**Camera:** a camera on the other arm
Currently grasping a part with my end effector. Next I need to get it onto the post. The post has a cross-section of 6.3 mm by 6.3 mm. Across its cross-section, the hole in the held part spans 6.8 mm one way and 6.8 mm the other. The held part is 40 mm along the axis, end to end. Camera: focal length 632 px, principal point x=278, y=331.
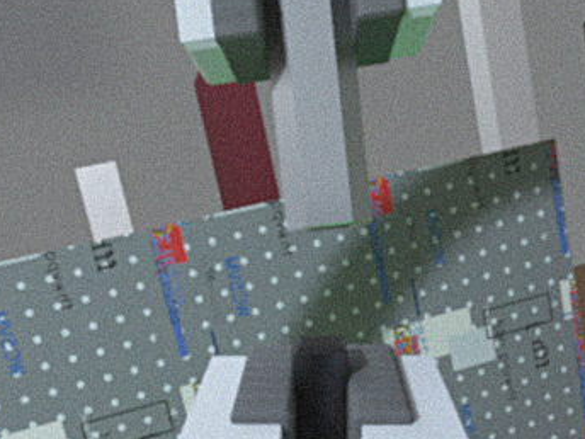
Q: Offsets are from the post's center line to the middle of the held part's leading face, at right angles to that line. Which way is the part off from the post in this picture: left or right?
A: right
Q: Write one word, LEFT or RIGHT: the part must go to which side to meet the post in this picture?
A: LEFT
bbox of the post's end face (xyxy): [298, 335, 343, 346]
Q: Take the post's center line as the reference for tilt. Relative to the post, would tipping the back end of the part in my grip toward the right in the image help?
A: Yes
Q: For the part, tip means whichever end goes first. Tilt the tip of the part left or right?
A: Left
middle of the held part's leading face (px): x=330, y=227
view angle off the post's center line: 75 degrees
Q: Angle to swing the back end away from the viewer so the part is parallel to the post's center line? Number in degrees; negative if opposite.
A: -8
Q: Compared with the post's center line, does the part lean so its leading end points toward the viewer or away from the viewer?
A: toward
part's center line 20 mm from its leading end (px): x=315, y=98
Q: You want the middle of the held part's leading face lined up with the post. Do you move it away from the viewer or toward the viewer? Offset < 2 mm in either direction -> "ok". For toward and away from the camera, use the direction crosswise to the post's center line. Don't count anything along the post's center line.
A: toward
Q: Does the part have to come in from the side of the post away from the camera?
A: Yes
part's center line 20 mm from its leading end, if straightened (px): x=329, y=93
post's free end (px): x=320, y=340
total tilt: 10 degrees
